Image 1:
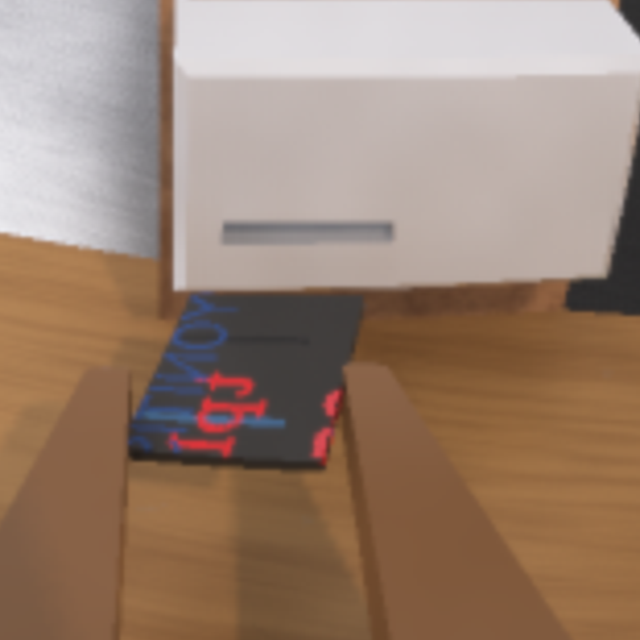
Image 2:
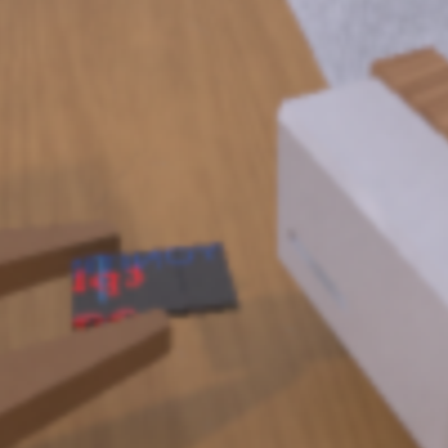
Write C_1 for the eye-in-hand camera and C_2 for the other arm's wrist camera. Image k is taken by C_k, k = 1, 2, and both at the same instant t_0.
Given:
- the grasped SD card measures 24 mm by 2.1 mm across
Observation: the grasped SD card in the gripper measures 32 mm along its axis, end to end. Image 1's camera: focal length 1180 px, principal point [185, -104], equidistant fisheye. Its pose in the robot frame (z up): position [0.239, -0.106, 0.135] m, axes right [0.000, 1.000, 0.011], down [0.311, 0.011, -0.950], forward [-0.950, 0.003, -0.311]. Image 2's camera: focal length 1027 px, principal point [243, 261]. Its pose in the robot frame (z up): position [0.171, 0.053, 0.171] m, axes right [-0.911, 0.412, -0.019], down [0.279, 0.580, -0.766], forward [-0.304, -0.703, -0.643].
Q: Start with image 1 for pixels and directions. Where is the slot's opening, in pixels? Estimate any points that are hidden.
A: [308, 233]
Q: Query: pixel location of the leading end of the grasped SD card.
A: [276, 300]
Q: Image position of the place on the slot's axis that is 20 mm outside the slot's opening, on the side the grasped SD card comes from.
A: [322, 317]
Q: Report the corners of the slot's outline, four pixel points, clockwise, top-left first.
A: [222, 223], [395, 221], [393, 242], [221, 244]
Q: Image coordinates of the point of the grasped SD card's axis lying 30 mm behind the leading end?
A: [223, 450]
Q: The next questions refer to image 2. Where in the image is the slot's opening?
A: [316, 269]
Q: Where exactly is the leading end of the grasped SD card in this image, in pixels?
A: [230, 274]
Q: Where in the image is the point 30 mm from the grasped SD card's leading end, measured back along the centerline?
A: [81, 292]
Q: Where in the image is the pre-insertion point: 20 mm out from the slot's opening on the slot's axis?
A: [226, 297]
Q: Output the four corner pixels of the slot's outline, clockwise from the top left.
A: [288, 226], [347, 300], [346, 315], [288, 240]
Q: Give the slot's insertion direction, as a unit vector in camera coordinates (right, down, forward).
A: [0.91, -0.28, 0.30]
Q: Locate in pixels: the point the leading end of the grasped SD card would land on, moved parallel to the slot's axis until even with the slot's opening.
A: [303, 252]
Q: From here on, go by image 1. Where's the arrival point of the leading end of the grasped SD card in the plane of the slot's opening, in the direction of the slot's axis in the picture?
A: [269, 232]
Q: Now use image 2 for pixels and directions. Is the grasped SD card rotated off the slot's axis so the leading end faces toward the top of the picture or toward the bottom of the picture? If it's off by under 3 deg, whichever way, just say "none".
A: down
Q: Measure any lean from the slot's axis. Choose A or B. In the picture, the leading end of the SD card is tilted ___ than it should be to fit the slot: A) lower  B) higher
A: A
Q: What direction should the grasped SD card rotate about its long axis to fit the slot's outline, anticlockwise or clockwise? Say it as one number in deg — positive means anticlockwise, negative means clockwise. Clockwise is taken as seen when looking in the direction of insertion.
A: -9.9
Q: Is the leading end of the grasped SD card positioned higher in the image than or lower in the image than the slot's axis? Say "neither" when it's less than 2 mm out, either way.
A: higher
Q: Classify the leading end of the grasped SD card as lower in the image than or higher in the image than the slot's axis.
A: higher
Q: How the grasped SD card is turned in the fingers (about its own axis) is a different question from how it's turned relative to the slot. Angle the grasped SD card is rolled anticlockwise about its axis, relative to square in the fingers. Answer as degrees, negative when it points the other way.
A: 9.3
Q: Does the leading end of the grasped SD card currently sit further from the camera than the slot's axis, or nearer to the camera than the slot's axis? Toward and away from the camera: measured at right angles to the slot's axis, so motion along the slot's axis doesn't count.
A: further
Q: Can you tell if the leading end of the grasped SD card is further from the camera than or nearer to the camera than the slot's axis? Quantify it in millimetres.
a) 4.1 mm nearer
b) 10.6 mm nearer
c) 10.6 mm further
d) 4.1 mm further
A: d
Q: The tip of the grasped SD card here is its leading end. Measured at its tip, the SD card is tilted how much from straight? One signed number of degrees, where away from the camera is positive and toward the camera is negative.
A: -11.3°
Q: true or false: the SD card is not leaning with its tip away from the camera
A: true
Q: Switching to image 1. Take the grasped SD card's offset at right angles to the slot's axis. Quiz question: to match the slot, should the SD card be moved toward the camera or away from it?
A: Away from it
